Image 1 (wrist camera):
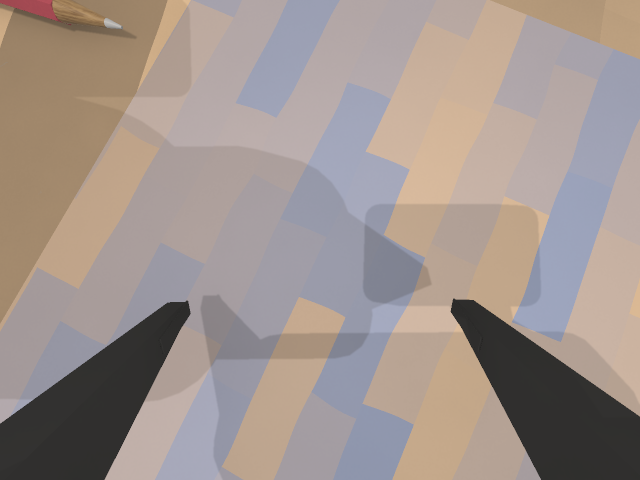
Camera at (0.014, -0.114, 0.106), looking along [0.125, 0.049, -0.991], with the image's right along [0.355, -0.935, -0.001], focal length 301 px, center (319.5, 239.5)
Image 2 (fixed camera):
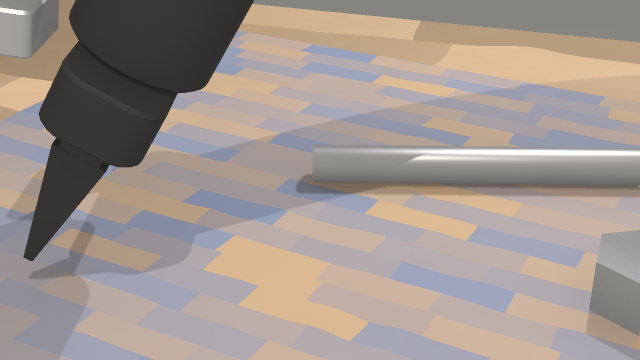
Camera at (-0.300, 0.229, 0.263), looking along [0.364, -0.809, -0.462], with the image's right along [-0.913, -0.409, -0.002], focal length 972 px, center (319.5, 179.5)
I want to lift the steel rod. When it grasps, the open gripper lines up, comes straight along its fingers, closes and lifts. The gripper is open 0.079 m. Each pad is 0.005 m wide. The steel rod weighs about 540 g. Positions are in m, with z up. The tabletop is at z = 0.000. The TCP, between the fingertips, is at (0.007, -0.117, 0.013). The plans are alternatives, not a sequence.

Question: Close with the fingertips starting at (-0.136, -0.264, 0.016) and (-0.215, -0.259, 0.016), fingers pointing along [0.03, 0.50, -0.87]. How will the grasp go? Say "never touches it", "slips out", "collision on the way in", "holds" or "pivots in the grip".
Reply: slips out

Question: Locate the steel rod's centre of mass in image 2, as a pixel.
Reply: (475, 165)

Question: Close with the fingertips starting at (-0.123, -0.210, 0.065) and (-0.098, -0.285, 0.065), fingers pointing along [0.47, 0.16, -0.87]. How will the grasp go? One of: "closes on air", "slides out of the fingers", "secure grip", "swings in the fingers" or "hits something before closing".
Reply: closes on air

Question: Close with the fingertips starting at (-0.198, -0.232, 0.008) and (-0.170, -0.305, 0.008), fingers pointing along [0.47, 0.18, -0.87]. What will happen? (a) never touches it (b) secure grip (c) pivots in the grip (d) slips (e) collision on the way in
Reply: b

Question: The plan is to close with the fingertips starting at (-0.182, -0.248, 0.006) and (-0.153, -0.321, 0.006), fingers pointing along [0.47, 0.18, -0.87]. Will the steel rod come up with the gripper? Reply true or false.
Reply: true

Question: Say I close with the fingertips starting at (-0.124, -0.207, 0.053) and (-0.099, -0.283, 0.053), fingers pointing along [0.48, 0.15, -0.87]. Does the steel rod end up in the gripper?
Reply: No

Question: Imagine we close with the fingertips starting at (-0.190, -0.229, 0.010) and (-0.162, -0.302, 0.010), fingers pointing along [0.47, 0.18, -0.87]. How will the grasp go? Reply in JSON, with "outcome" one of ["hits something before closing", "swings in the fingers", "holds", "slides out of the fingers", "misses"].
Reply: {"outcome": "holds"}
